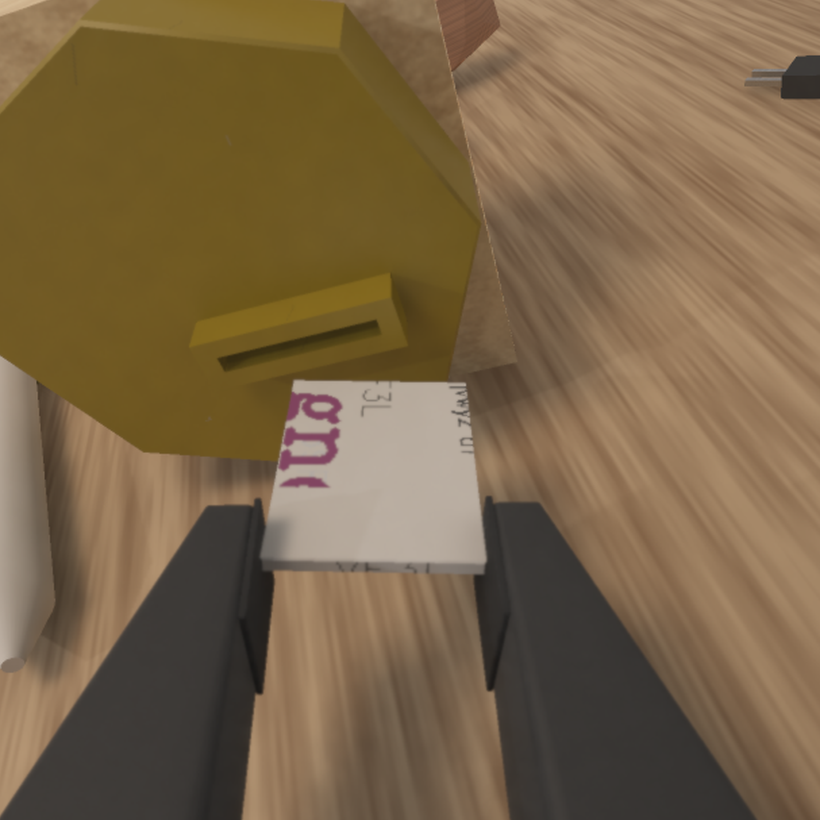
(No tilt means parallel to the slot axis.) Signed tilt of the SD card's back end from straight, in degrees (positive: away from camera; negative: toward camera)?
-4°

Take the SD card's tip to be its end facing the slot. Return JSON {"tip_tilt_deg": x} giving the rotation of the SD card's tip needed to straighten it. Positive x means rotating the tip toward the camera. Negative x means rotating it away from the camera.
{"tip_tilt_deg": 4}

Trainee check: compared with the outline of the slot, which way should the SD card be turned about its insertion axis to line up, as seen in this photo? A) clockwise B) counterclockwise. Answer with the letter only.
B

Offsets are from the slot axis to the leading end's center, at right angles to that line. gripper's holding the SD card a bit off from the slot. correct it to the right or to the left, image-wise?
to the left

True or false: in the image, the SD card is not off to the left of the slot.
True

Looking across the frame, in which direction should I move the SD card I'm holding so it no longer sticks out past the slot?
To the left.

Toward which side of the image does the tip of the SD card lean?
Right

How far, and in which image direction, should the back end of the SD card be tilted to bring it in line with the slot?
2° to the right
